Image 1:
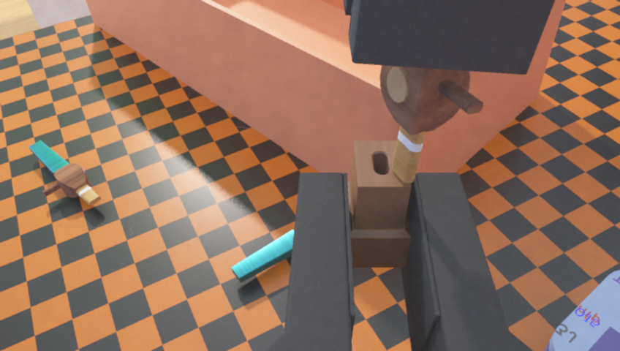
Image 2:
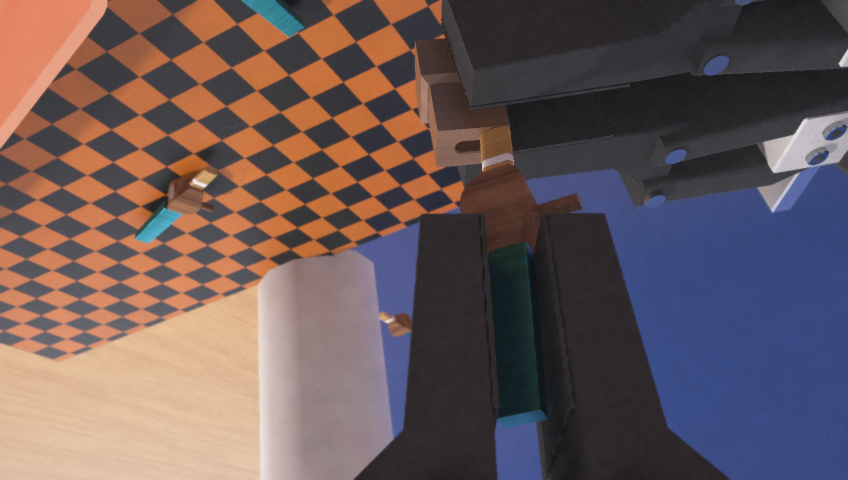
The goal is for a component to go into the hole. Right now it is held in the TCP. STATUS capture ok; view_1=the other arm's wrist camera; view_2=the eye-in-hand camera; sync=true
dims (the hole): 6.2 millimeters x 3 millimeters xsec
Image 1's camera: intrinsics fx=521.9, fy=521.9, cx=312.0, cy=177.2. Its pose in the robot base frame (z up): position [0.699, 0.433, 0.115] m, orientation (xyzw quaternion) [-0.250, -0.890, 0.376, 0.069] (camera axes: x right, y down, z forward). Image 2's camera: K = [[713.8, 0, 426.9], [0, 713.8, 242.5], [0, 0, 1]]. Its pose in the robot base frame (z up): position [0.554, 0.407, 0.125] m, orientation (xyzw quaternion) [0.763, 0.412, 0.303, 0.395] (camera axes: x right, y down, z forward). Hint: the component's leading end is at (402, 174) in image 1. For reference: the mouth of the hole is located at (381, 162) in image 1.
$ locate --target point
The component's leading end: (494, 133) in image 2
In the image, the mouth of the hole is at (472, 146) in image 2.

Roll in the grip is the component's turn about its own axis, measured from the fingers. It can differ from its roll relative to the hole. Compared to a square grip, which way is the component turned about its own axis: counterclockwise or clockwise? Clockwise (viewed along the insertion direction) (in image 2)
counterclockwise
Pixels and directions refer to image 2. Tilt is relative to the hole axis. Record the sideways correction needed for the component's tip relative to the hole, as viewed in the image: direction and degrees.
Left, 5°
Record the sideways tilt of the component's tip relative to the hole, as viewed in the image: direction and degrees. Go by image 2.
Right, 5°
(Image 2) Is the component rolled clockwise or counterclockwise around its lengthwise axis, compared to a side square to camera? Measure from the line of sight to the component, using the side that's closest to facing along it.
counterclockwise
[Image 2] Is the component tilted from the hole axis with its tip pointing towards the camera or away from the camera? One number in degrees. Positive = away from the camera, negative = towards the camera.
6
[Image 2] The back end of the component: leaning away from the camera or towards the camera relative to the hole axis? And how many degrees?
towards, 6°
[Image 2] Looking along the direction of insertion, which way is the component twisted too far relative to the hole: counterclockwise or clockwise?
counterclockwise
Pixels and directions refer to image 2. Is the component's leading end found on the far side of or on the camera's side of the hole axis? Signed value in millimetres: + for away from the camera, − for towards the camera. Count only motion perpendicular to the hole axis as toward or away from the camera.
-2.7
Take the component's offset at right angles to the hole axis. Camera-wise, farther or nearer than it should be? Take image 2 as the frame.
Nearer
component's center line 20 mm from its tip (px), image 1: (424, 77)
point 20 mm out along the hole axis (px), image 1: (392, 73)
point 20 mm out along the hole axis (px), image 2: (490, 235)
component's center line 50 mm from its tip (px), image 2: (519, 384)
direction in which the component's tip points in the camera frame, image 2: [-0.01, -0.78, 0.63]
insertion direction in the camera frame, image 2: [-0.12, -0.82, 0.56]
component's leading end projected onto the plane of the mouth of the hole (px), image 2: (494, 131)
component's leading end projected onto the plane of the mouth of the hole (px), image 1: (402, 176)
